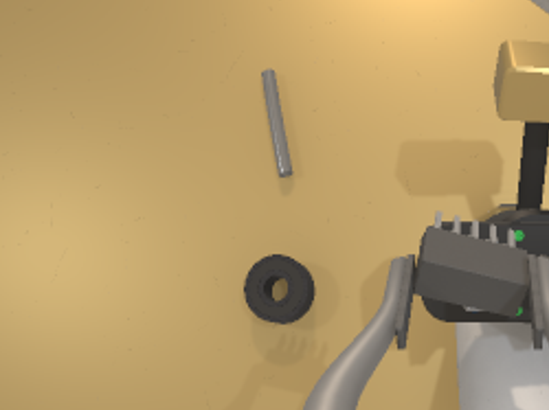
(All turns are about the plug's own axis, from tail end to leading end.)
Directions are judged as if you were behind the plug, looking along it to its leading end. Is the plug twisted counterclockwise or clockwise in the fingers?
clockwise
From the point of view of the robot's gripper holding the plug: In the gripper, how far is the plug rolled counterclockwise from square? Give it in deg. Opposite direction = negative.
-17
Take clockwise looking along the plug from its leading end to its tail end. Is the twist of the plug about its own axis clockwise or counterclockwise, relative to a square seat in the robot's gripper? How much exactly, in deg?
counterclockwise, 17°
